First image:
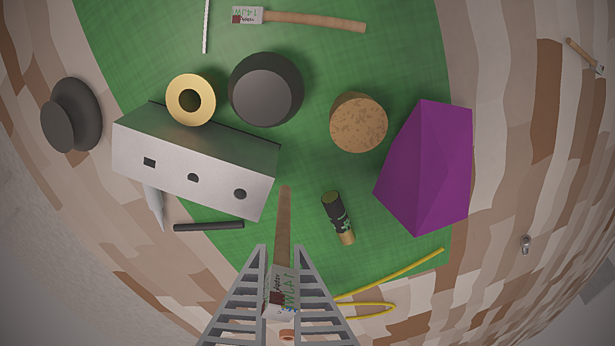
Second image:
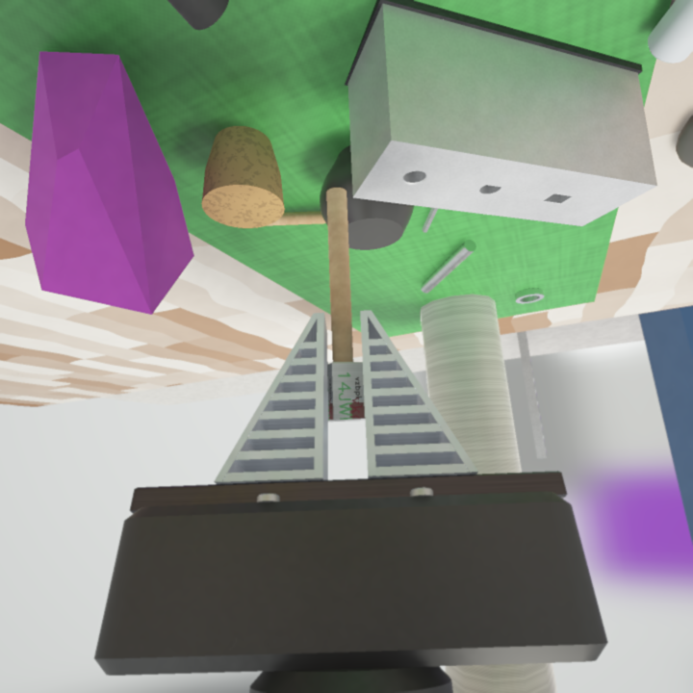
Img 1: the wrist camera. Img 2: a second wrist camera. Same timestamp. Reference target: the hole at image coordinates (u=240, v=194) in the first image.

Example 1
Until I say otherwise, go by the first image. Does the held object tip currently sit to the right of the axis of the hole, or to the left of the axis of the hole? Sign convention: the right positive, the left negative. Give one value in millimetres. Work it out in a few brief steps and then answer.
Tip at (285, 189), hole at (240, 194)
Gap along the axis ≈ 1.2 mm
Pushed straight in, it lands at (285, 188)
Its miss has a component of 43.2 px to the right
Scale that way ≈ 1.85 px/mm
Offset = 43.2 / 1.85 = 23.4 mm
Final answer: 23.4
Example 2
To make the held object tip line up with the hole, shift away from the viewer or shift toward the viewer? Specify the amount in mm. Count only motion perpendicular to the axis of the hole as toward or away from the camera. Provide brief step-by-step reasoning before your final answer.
The first image: tip at (285, 189), hole at (240, 194)
The second image: tip at (336, 192), hole at (414, 177)
Let g be the gap along the axis, d the offset away from the first image's camera, and s the offset to the right in the first image
s ≈ 23.3 mm
In the first image it looks -9.4 mm out along the axis: 0.59 g + 0.8 d - 0.11 s = -9.4
In the second image it looks 1.5 mm out along the axis: 0.87 g - 0.46 d - 0.17 s = 1.5
Solving: g = 1.3 mm, d = -9.5 mm
Final answer: away, 9.5 mm
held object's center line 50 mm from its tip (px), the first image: (281, 262)
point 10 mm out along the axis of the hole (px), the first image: (236, 205)
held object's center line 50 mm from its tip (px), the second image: (342, 345)
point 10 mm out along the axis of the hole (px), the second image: (416, 207)
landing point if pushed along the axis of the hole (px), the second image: (336, 189)
